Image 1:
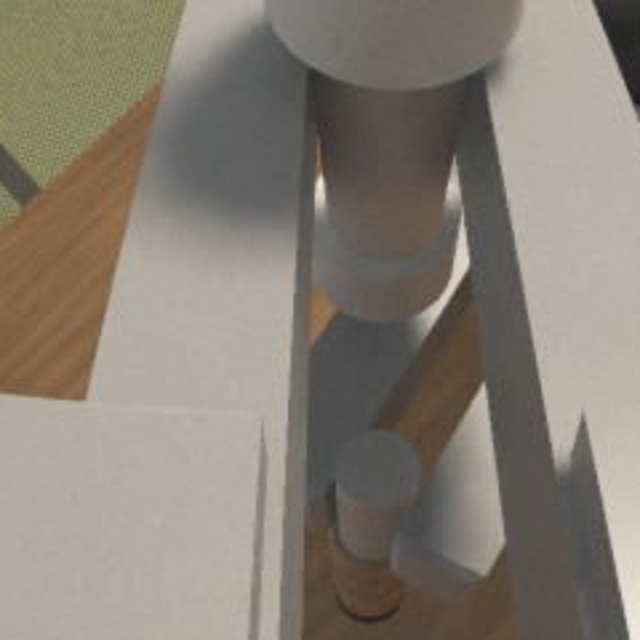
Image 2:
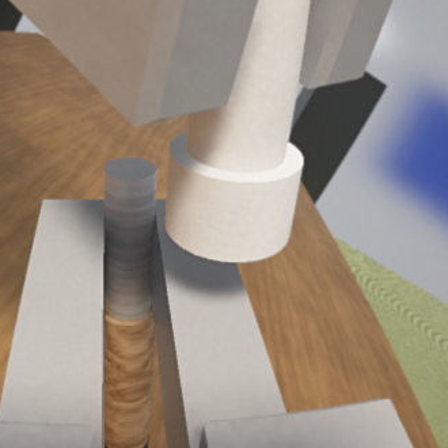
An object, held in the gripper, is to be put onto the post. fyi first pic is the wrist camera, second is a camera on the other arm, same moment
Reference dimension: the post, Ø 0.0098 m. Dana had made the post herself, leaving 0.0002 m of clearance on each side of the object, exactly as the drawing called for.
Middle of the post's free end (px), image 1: (377, 467)
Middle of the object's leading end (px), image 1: (381, 259)
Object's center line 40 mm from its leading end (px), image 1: (391, 59)
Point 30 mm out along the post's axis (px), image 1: (383, 375)
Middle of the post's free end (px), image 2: (130, 168)
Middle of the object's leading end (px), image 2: (227, 226)
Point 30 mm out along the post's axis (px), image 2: (132, 4)
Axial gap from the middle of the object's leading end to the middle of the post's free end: 1.9 mm
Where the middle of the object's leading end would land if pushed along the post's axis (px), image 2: (225, 238)
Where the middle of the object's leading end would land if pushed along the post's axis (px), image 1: (381, 266)
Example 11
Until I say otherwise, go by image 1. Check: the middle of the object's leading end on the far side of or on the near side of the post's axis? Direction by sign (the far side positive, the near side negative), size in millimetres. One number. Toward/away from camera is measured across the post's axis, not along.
27.2
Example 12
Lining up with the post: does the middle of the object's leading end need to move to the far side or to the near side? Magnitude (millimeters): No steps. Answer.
Near side, 27.2 mm
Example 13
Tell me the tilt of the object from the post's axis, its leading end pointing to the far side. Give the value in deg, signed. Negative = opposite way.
0
